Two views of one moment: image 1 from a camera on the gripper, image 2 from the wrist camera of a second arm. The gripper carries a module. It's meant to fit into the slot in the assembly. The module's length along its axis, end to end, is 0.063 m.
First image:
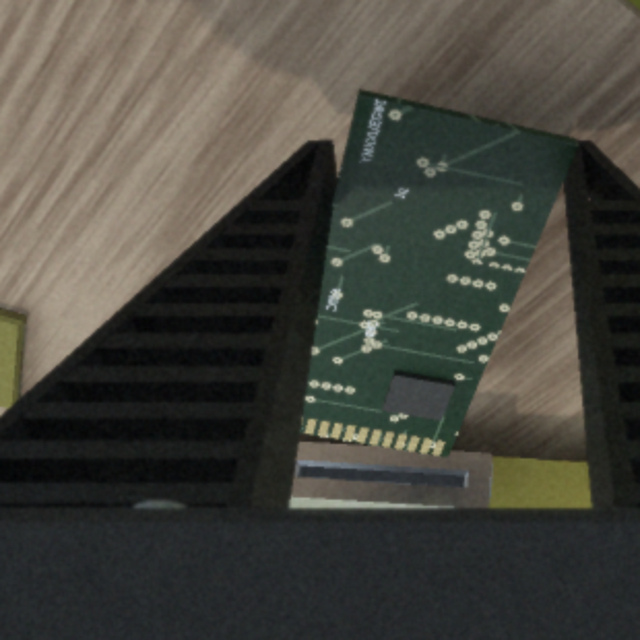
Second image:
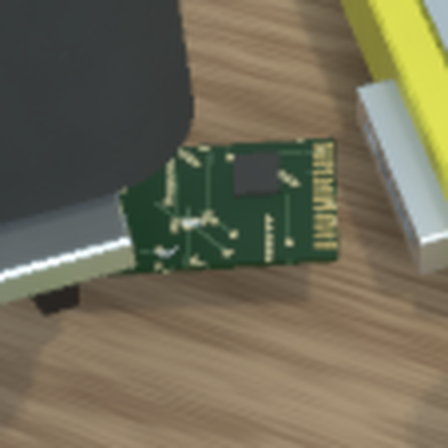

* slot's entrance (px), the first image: [380, 473]
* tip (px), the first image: [364, 440]
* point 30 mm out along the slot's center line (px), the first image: [367, 348]
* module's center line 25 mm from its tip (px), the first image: [399, 333]
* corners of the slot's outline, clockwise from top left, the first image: [299, 463], [464, 473], [463, 484], [297, 474]
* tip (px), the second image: [336, 197]
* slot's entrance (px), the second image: [387, 178]
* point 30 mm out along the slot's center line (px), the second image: [226, 223]
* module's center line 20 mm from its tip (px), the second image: [224, 204]
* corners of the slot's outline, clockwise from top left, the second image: [364, 117], [412, 236], [412, 243], [364, 124]
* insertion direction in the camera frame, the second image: [0.95, -0.23, 0.21]
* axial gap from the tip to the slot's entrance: 10.2 mm
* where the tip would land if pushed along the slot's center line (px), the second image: [390, 182]
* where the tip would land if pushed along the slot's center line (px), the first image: [369, 479]
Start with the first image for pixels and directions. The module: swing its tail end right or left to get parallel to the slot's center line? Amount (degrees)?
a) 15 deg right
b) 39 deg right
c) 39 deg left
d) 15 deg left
d
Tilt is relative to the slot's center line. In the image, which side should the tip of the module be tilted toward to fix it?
Right
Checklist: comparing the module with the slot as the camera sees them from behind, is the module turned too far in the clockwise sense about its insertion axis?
No
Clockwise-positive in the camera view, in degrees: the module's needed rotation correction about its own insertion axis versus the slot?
4°
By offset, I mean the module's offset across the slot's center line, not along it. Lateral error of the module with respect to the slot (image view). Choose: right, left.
Left
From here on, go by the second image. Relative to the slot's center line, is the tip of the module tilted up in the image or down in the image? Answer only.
down
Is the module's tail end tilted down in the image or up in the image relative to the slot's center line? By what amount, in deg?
up, 12 deg
